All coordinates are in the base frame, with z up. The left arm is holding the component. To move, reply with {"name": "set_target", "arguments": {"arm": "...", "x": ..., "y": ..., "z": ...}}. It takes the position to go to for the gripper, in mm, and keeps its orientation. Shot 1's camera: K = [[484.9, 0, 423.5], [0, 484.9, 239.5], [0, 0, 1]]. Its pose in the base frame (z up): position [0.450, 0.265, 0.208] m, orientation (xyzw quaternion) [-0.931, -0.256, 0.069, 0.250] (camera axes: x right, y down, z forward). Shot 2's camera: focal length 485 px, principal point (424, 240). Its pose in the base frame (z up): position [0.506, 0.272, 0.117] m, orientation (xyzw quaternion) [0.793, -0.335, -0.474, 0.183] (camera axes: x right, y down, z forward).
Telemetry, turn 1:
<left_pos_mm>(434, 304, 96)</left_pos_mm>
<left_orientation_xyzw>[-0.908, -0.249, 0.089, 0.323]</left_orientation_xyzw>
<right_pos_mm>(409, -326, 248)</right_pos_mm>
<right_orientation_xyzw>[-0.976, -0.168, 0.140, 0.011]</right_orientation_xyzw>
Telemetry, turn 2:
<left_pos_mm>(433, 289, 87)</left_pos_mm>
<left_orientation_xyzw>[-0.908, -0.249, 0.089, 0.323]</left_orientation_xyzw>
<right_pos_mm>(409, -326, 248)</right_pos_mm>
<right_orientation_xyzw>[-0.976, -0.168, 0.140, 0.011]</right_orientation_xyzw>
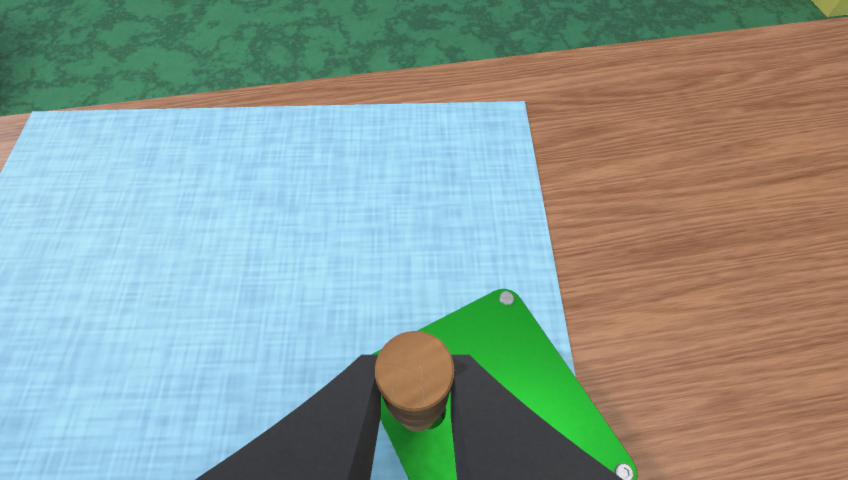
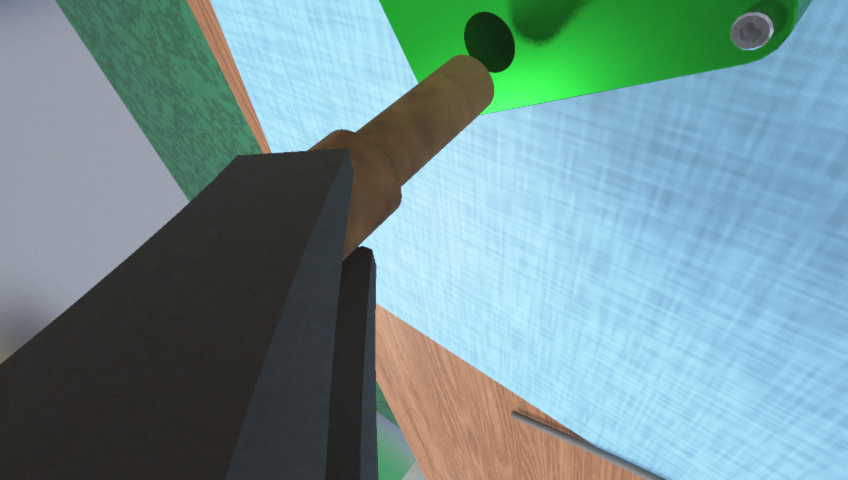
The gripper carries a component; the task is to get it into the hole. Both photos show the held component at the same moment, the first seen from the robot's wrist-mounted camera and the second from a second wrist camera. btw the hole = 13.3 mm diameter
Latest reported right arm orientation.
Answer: [-0.976, -0.168, 0.140, 0.011]
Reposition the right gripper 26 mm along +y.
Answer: {"name": "set_target", "arguments": {"arm": "right", "x": 409, "y": -300, "z": 248}}
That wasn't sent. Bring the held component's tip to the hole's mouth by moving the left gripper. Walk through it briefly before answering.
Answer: Now at (433, 289, 87)
Move by (1, 4, -10)
x: 433 + 1 = 434
y: 289 + 4 = 293
z: 87 - 10 = 77
Final answer: {"name": "set_target", "arguments": {"arm": "left", "x": 434, "y": 293, "z": 77}}
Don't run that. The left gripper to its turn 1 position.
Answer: {"name": "set_target", "arguments": {"arm": "left", "x": 434, "y": 304, "z": 96}}
